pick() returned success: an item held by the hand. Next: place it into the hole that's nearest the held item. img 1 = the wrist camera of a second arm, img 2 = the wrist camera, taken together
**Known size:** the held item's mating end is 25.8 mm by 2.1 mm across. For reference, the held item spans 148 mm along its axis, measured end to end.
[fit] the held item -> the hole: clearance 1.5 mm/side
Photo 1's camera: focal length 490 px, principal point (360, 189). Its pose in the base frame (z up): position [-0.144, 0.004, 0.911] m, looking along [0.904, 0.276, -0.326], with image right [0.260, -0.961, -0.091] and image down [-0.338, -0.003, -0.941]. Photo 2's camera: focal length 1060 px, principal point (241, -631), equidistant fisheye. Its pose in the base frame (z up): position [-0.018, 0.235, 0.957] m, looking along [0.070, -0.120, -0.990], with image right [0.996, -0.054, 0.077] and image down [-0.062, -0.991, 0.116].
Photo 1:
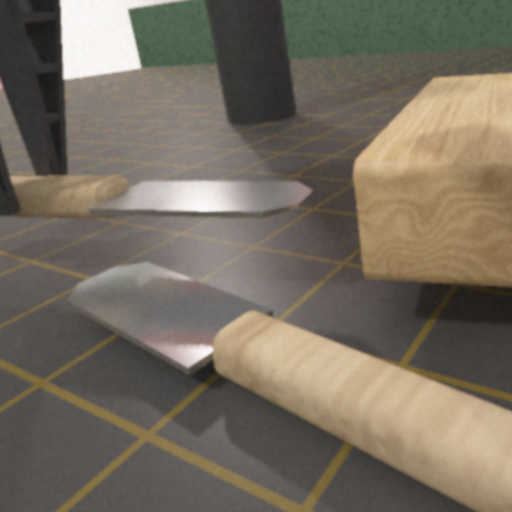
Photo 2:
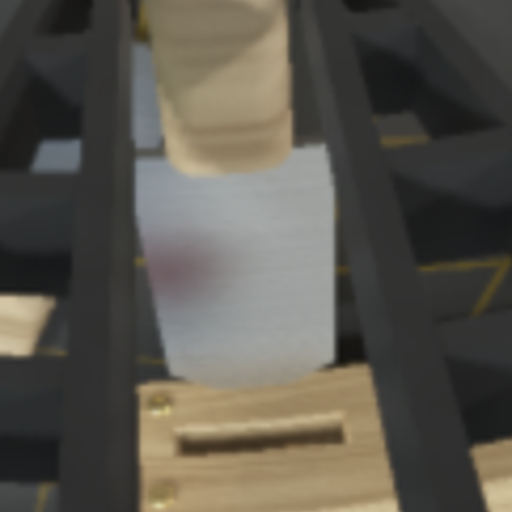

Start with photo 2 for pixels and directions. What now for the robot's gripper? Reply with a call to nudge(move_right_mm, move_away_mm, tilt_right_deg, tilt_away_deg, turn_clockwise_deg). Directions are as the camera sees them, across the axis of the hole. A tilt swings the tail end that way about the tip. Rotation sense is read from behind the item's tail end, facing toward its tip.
nudge(0.0, 0.0, 0, 0, 0)
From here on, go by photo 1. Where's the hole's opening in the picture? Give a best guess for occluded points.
(381, 199)
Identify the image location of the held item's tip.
(306, 198)
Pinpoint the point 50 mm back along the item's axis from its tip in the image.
(162, 197)
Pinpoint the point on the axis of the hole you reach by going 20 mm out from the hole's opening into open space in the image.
(314, 198)
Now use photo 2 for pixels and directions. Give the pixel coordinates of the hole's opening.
(260, 436)
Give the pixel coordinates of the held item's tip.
(254, 384)
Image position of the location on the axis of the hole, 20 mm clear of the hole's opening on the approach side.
(255, 391)
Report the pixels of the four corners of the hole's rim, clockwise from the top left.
(177, 430), (340, 416), (345, 438), (178, 453)
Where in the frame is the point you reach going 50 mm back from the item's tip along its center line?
(237, 224)
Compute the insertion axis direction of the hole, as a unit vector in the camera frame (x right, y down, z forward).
[0.05, 0.99, 0.12]
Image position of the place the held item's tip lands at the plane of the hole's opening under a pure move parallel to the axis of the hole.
(260, 436)
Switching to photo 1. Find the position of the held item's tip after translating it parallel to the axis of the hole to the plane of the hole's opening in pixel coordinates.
(381, 199)
